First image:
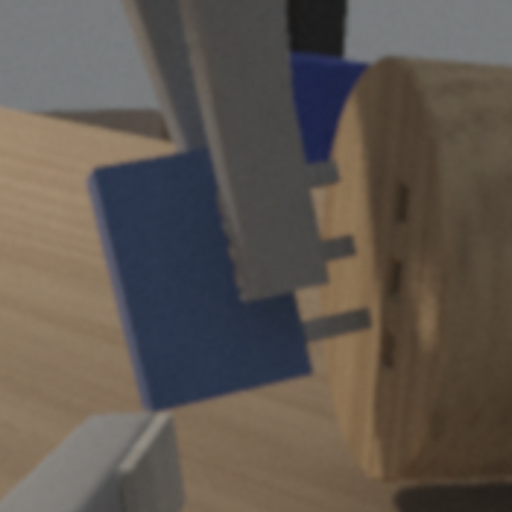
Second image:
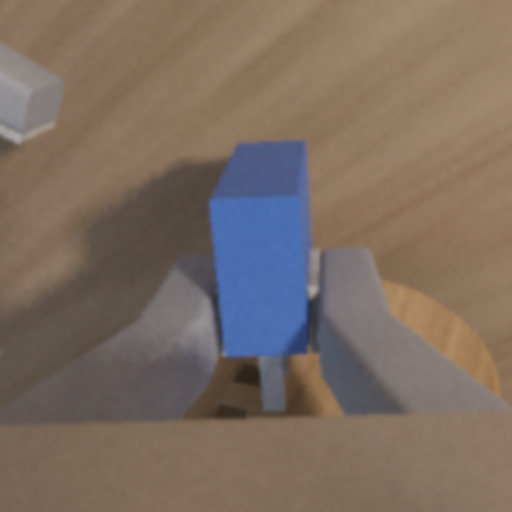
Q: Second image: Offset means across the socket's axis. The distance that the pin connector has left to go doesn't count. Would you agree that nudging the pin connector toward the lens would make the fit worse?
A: Yes
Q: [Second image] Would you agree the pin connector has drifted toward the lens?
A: Yes
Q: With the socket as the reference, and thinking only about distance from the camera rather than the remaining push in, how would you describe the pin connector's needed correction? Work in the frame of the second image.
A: Further from the camera
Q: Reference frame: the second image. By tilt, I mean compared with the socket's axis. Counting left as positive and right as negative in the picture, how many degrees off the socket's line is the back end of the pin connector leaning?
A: -2°
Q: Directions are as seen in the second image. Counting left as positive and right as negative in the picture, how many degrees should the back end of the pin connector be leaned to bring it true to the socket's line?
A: 2°
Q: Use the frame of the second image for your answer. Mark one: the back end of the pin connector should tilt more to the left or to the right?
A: left
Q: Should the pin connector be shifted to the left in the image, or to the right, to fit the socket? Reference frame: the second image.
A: It should be shifted to the left.
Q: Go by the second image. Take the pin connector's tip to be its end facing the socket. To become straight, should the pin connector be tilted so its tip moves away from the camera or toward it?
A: It should be tilted so its tip moves away from the camera.
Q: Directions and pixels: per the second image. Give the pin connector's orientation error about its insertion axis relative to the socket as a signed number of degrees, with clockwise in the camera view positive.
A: -17°
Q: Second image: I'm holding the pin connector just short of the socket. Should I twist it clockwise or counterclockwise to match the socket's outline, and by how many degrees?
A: Clockwise, 17 degrees.
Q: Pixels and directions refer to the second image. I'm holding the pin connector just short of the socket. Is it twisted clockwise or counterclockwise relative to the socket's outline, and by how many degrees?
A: Counterclockwise, 17 degrees.
